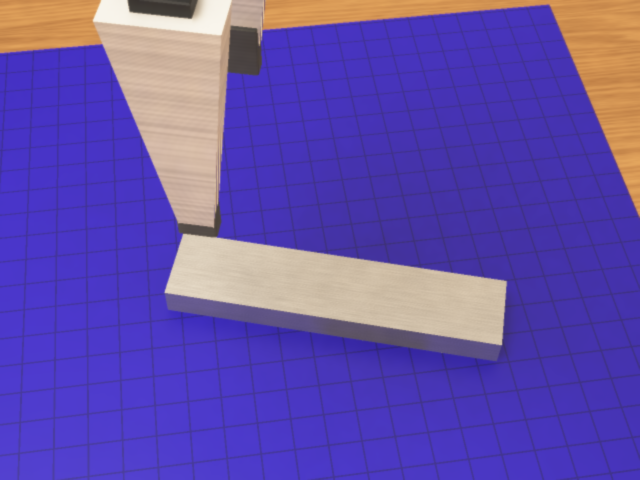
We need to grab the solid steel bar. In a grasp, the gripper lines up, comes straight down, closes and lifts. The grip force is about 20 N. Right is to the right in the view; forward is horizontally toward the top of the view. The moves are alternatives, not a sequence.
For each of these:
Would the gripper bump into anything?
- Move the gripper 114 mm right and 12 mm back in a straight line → No
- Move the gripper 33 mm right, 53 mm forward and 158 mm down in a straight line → Yes
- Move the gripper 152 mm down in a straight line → Yes
